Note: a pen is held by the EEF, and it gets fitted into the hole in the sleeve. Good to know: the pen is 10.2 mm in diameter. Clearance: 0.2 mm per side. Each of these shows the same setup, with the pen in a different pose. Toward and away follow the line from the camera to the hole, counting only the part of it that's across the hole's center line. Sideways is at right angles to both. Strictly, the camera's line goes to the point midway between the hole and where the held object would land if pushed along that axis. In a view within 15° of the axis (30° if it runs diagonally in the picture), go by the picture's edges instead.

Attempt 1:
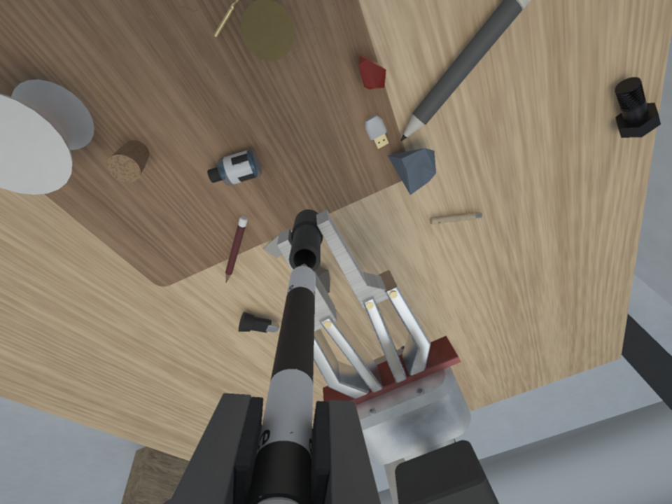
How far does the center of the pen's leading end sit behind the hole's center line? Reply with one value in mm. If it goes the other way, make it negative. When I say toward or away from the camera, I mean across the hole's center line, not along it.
0.0
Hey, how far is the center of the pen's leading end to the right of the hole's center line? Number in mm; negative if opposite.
0.0
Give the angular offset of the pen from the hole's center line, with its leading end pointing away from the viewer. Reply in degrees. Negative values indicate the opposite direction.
0
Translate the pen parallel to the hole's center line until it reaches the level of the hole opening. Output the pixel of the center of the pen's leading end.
(304, 259)
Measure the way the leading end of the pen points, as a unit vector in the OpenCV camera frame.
[-0.05, -0.36, 0.93]
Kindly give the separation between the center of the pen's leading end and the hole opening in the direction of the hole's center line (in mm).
5.7

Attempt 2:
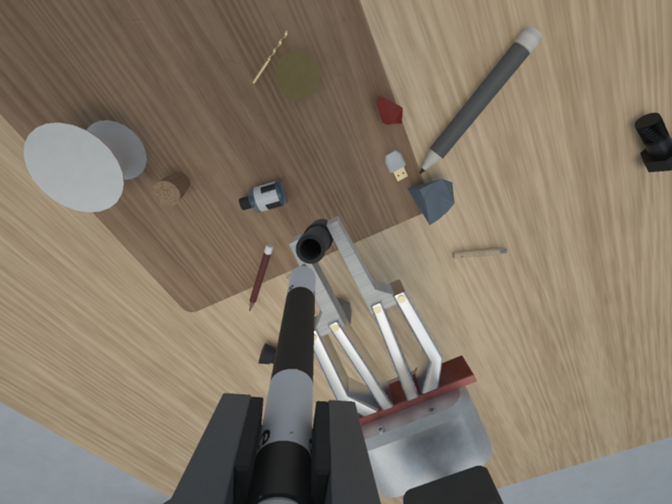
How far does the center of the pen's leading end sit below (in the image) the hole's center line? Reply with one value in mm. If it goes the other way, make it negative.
3.7
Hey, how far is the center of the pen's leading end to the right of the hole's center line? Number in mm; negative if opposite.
-0.7
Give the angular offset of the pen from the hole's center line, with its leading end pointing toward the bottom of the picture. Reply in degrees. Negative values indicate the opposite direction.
-10
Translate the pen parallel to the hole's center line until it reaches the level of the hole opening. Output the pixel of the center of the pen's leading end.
(309, 256)
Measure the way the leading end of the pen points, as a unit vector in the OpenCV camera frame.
[-0.05, -0.36, 0.93]
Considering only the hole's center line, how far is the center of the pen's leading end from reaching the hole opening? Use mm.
Unclear when looking along the axis: probably 9 to 26 mm. A look from the side would help.

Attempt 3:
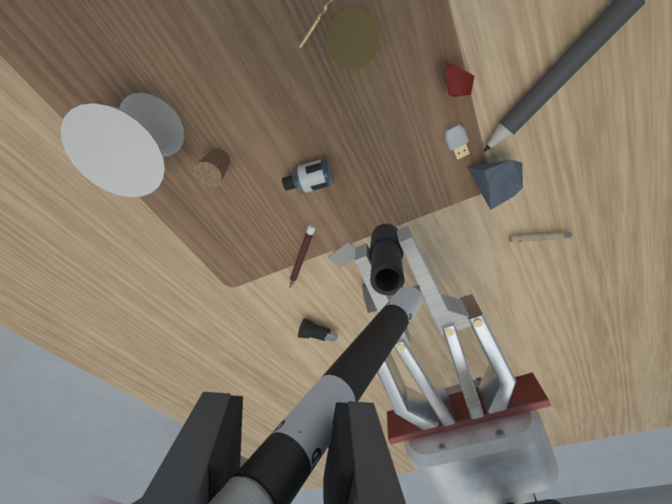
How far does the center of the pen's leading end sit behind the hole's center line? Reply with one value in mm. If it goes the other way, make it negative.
4.0
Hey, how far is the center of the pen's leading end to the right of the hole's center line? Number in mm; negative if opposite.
12.5
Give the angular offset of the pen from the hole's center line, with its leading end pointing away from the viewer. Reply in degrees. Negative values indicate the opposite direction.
6
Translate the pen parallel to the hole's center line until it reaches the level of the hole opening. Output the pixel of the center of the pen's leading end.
(418, 285)
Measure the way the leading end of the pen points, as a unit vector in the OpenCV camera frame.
[0.47, -0.26, 0.84]
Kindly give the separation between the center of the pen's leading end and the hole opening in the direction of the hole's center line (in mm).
0.8

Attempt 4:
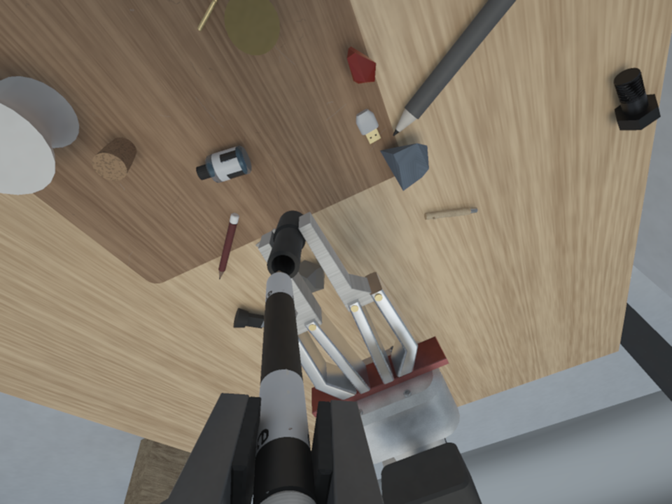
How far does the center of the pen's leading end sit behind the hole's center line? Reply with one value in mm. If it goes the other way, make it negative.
2.0
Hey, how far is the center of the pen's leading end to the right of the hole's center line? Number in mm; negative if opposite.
-1.1
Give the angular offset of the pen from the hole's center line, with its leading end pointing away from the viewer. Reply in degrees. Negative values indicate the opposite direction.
5
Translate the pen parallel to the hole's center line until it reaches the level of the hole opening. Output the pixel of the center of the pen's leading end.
(279, 269)
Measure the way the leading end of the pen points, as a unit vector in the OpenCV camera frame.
[-0.17, -0.32, 0.93]
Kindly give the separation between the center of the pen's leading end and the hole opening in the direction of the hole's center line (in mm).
2.5

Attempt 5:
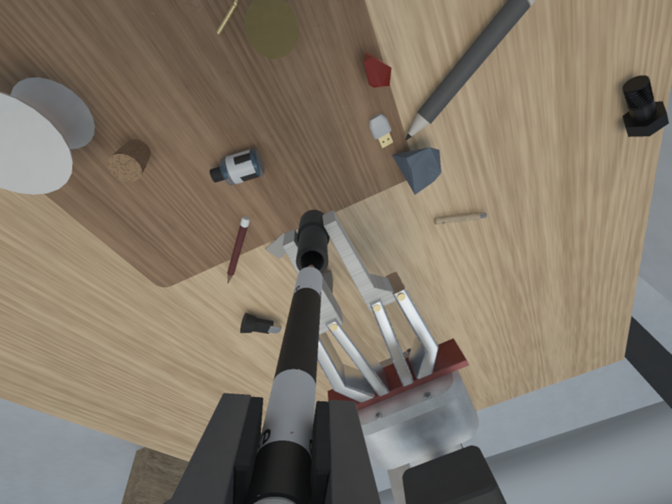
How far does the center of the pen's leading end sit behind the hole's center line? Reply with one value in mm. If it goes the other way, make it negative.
1.4
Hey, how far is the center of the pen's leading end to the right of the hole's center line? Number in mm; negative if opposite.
-0.1
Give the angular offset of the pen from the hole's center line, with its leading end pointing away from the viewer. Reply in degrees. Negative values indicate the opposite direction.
0
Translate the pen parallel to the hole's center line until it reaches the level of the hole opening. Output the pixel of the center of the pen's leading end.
(311, 264)
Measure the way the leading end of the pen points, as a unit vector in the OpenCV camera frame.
[-0.01, -0.35, 0.94]
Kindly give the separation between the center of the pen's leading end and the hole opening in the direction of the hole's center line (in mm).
1.2

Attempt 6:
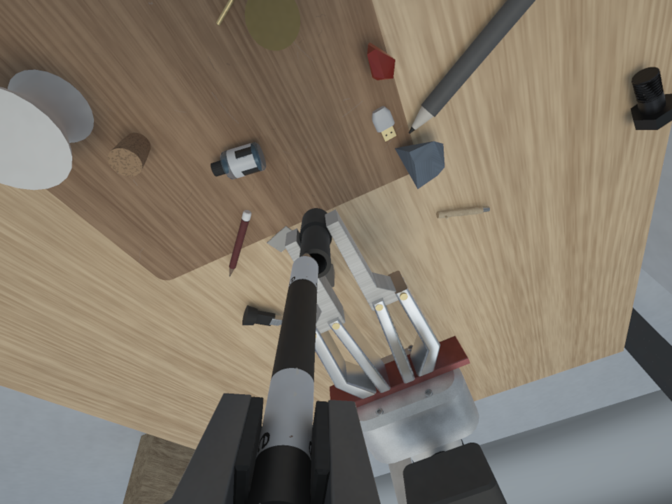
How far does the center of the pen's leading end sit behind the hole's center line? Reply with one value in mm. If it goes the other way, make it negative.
-4.8
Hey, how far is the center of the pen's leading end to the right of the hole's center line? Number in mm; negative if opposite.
-3.7
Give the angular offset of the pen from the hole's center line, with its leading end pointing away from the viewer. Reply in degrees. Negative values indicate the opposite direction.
-2
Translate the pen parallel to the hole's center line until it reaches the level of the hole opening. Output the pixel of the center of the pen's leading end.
(306, 253)
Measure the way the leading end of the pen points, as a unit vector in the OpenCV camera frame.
[-0.03, -0.42, 0.91]
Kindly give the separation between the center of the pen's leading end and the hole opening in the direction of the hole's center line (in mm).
0.2

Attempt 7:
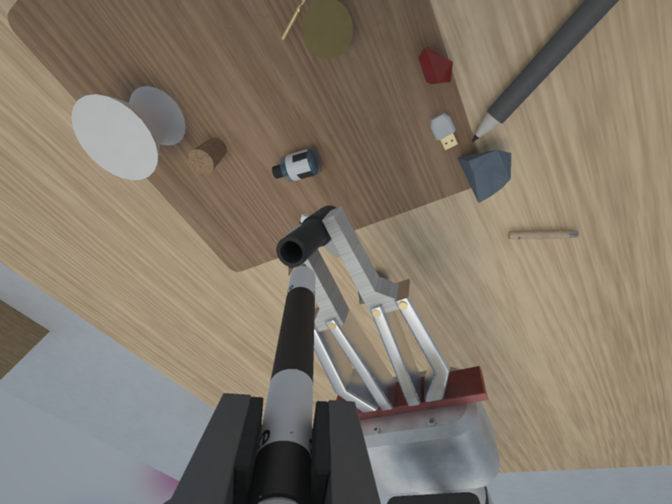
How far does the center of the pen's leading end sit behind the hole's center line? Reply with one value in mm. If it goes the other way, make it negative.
-1.1
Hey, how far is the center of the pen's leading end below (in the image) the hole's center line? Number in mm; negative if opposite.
7.8
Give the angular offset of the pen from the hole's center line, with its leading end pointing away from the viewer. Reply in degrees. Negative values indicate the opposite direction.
12
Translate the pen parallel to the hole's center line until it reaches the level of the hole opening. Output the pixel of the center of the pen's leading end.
(305, 263)
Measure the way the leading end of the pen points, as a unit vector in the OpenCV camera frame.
[-0.05, -0.36, 0.93]
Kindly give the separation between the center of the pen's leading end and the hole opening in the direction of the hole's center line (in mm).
0.9

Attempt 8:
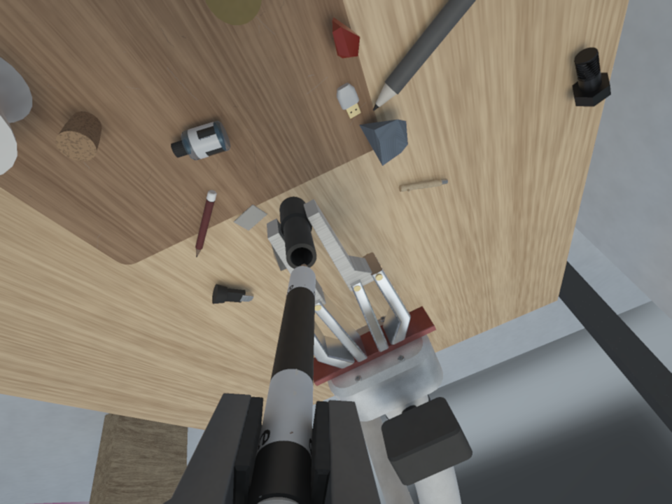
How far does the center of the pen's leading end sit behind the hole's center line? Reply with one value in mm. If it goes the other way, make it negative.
-2.0
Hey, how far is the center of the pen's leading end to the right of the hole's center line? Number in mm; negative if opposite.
0.6
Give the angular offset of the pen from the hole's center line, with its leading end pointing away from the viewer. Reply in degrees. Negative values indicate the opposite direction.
9
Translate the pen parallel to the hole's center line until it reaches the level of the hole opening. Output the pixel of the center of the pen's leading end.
(302, 253)
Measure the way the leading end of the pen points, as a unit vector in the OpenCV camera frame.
[-0.05, -0.36, 0.93]
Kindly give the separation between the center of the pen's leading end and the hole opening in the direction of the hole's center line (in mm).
10.3
